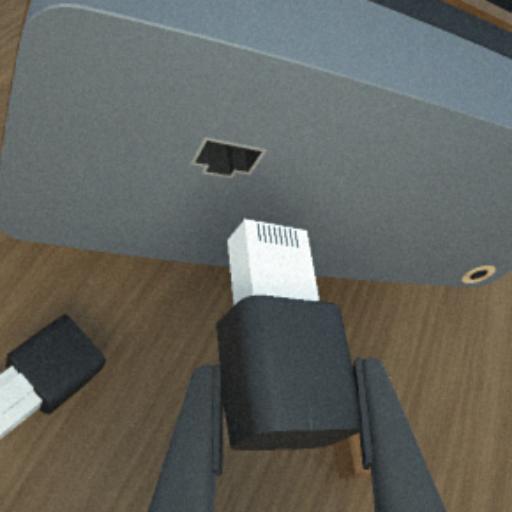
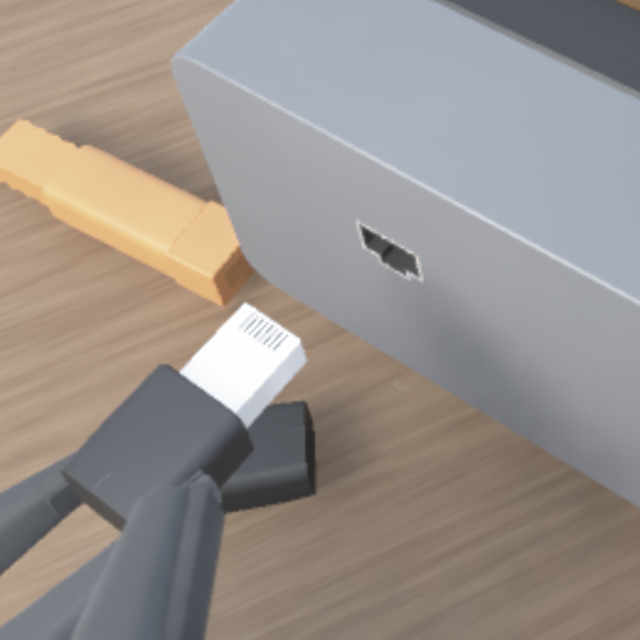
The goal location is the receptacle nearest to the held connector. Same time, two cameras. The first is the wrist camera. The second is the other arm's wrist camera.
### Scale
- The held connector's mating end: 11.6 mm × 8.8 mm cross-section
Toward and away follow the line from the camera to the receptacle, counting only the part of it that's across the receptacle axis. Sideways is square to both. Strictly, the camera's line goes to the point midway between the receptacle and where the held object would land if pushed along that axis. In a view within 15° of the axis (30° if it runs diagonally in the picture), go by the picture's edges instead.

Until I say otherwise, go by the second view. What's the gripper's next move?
Roll the held connector 2.3 deg anticlockwise, as seen from its rear end. Move the held connector 5 mm to the right and 9 mm further from the camera. Then slide it straight in.
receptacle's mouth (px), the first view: [228, 156]
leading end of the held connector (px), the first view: [266, 234]
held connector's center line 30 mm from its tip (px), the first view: [291, 407]
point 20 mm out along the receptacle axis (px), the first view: [238, 238]
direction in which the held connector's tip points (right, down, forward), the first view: [-0.13, -0.78, 0.61]
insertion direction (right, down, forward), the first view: [-0.15, -0.79, 0.60]
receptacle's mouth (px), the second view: [389, 251]
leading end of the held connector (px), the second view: [277, 331]
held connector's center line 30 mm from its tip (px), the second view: [134, 485]
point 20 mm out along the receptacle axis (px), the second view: [313, 339]
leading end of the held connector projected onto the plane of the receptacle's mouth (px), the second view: [380, 215]
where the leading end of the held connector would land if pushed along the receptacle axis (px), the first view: [249, 122]
